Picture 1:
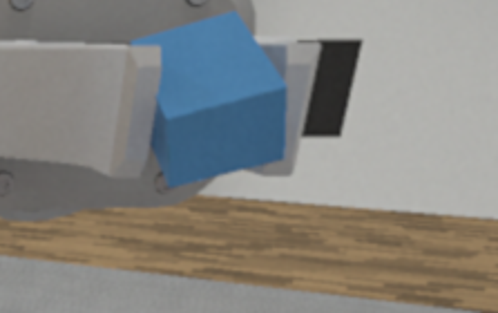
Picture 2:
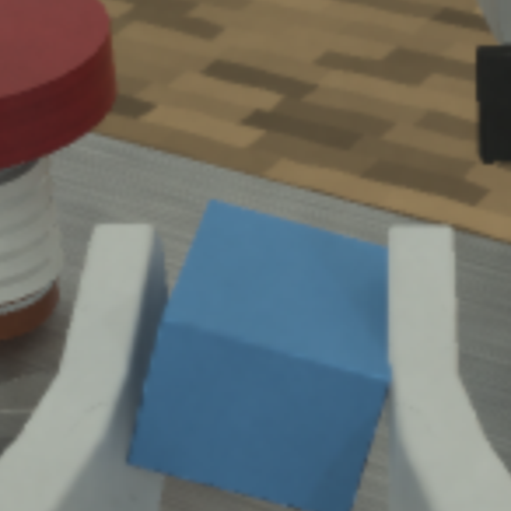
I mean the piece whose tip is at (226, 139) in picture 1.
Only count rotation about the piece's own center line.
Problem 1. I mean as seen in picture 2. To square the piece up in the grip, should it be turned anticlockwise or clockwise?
Anticlockwise
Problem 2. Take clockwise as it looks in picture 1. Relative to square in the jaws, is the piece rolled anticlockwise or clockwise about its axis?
Anticlockwise
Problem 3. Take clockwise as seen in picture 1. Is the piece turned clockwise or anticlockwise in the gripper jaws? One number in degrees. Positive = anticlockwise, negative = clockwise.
+16
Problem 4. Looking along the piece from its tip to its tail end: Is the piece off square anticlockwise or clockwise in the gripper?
Anticlockwise
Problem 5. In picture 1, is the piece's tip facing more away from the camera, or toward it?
Toward
